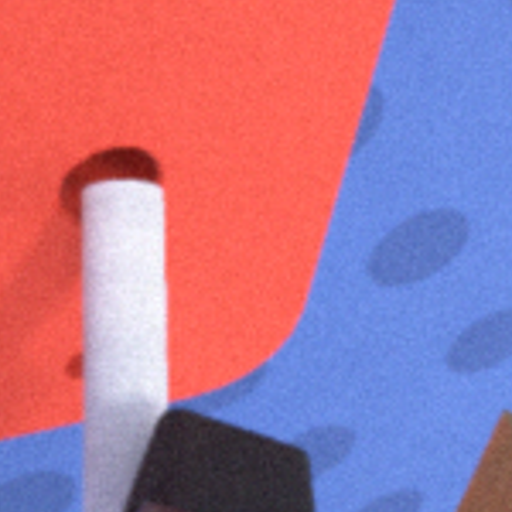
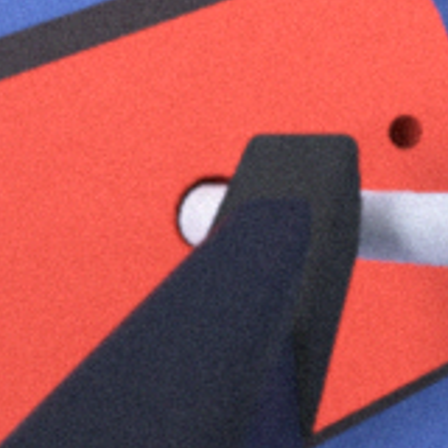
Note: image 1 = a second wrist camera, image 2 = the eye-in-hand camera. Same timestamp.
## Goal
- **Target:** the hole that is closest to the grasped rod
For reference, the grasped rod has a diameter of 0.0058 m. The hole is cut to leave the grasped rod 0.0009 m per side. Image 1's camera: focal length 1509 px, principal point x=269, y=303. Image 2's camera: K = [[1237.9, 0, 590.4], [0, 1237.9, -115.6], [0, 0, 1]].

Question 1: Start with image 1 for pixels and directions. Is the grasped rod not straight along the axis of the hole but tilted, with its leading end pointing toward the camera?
Yes

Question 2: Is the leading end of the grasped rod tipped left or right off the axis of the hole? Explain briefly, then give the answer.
Leading end at x=122, y=193
20 mm back along its center line: x=126, y=473
If it were straight, that would be at x=224, y=411
The difference has a component of 119.2 px left
At about 15.19 px/mm, that's 119.2 / 15.19 = 7.8 mm
Its tail end leans asin(7.8 / 20) = 23° that way, so its leading end points right
=> Right

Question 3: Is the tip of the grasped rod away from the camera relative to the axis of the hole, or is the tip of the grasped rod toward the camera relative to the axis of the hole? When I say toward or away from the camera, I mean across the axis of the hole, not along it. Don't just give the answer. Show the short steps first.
Leading end at x=122, y=193, hole at x=109, y=188
Gap along the axis ≈ 1.6 mm
Pushed straight in, it lands at x=114, y=177
Its miss has a component of 7.7 px toward the camera
Scale that way ≈ 9.05 px/mm
Offset = 7.7 / 9.05 = 0.9 mm
=> Toward
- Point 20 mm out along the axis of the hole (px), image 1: x=209, y=402
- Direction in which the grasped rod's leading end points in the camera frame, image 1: [-0.04, -0.97, 0.23]
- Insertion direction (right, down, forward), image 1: [-0.38, -0.74, 0.55]
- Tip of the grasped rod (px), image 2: x=206, y=215
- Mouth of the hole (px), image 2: x=215, y=213
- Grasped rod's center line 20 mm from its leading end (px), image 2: x=345, y=223
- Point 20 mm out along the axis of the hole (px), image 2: x=240, y=215
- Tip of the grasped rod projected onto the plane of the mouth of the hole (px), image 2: x=204, y=215

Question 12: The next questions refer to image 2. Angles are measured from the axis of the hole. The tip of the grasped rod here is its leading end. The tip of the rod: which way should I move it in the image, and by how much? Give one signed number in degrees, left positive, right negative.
-31°
